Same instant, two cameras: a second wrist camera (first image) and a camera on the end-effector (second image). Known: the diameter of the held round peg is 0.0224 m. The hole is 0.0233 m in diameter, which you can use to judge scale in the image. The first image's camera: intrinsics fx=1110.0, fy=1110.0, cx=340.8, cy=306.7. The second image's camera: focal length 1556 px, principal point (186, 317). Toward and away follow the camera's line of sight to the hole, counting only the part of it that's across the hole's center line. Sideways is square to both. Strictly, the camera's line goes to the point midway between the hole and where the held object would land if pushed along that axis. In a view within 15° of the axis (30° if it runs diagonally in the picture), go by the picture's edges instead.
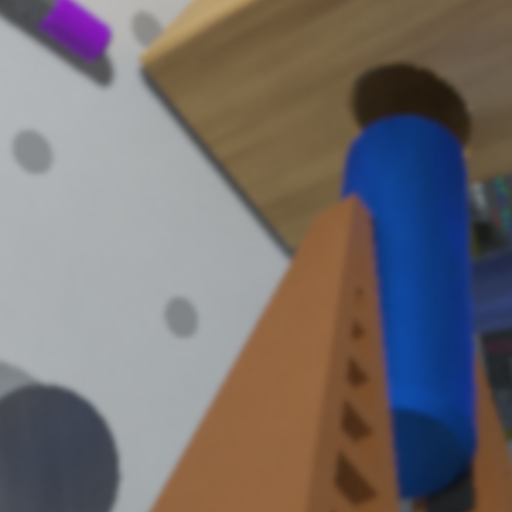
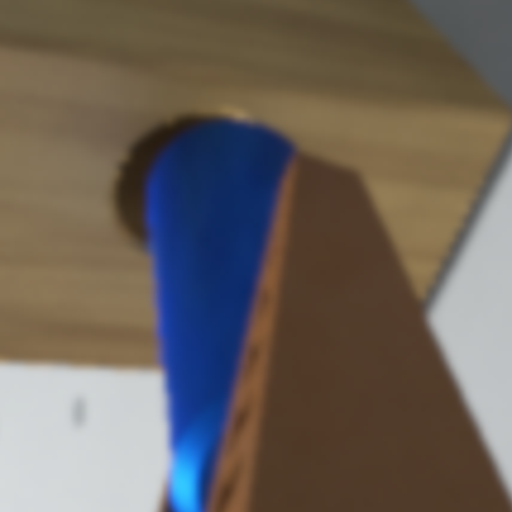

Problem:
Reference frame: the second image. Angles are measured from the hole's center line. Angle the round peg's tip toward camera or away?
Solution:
toward

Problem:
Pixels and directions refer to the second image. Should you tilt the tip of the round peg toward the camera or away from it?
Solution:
toward

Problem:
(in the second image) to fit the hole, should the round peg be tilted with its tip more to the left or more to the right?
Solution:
left

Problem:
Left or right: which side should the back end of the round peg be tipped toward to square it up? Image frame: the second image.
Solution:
Right

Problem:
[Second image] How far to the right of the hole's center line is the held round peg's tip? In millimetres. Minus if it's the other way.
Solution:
3.8

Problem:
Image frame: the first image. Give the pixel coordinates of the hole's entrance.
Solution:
(409, 120)

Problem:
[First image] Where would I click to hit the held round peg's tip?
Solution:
(405, 163)

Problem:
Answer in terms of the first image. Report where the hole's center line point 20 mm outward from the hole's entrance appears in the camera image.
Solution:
(370, 185)

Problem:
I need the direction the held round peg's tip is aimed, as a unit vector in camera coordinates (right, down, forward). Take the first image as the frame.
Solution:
[0.06, -0.64, 0.76]

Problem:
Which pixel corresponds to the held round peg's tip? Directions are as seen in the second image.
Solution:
(229, 190)

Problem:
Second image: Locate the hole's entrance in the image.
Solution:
(194, 186)

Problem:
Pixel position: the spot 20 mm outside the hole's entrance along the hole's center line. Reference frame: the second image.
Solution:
(245, 269)

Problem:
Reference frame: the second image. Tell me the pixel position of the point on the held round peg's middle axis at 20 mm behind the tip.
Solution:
(242, 252)

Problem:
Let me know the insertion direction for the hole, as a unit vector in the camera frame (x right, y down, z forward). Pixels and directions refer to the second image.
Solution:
[-0.32, -0.61, 0.72]

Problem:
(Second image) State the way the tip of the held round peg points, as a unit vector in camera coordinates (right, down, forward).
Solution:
[-0.06, -0.47, 0.88]

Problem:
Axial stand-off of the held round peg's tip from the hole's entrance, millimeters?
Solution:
7.4 mm

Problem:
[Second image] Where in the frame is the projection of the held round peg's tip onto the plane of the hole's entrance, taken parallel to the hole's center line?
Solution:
(211, 161)

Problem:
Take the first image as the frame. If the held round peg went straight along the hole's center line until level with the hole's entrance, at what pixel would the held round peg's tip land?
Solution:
(419, 140)

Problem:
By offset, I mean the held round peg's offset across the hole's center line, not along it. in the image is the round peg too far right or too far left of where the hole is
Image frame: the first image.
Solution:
too far right

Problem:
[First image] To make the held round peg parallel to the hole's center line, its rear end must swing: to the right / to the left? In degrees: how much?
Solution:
15° left
